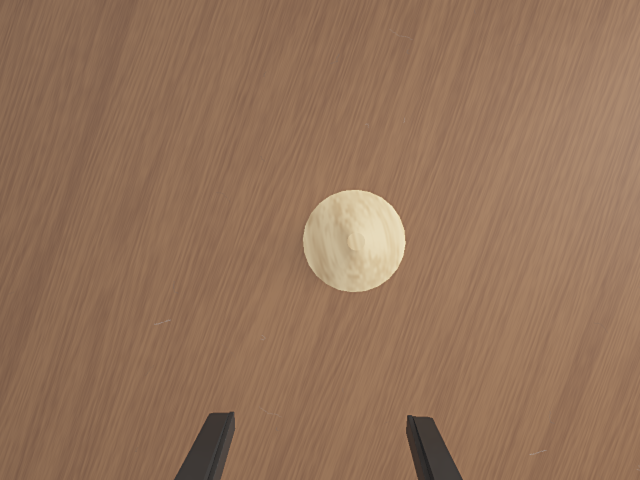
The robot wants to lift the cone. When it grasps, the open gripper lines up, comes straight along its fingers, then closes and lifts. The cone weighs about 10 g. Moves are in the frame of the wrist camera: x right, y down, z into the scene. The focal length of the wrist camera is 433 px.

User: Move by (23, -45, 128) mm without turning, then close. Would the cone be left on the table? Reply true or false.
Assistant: true

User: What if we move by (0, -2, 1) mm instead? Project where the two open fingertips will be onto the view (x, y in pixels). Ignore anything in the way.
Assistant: (235, 411) and (405, 414)

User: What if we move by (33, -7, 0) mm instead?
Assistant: (364, 394) and (536, 397)

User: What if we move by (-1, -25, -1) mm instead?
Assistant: (229, 324) and (403, 327)

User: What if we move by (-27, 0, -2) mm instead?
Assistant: (126, 423) and (300, 426)

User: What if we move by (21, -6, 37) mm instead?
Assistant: (316, 357) and (445, 360)

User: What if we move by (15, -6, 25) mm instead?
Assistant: (297, 368) and (437, 371)
